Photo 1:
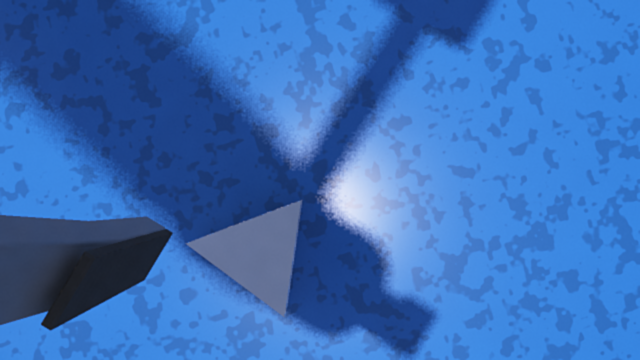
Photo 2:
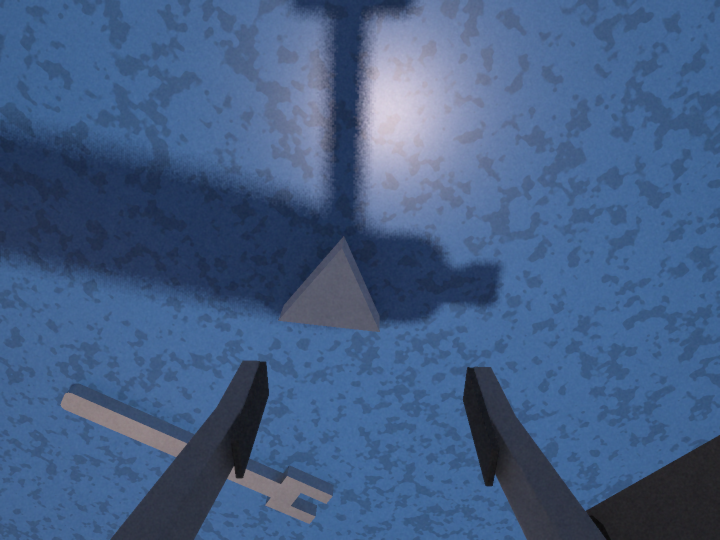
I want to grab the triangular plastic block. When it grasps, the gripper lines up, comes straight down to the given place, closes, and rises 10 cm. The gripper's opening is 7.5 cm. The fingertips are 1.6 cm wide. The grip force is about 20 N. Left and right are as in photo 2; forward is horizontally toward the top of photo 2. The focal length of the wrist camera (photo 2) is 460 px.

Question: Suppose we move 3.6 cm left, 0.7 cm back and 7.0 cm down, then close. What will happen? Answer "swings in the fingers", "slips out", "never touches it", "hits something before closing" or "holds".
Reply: hits something before closing

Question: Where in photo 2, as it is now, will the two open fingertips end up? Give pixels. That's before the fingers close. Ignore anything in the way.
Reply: (228, 305) and (369, 308)

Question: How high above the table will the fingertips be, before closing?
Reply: 0.6 cm

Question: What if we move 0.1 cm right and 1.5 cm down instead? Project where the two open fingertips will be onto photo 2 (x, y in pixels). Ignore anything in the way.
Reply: (277, 355) and (460, 360)

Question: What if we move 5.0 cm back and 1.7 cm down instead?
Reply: (284, 443) and (447, 448)
